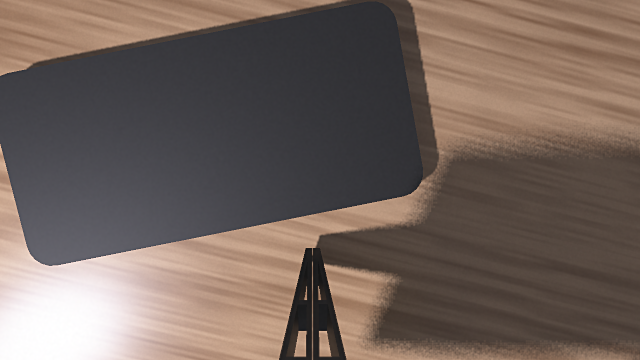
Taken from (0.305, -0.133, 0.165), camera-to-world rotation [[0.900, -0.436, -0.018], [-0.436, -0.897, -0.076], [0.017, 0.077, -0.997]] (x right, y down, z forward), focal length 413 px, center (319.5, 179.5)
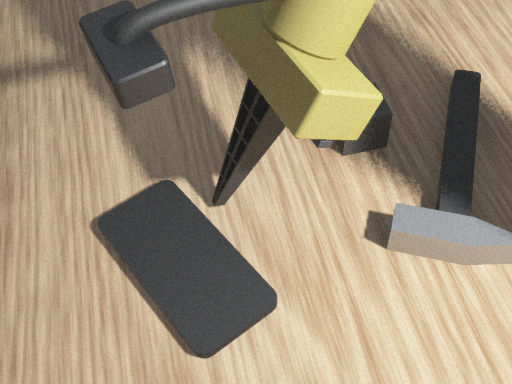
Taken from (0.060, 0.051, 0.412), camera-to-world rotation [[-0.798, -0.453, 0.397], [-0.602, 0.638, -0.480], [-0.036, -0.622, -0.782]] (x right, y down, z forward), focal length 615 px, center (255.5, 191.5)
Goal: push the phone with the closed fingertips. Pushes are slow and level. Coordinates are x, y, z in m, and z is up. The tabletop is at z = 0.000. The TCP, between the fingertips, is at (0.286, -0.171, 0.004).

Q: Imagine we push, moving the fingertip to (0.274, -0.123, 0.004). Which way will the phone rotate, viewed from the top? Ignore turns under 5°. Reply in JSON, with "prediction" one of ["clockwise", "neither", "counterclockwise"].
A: {"prediction": "neither"}
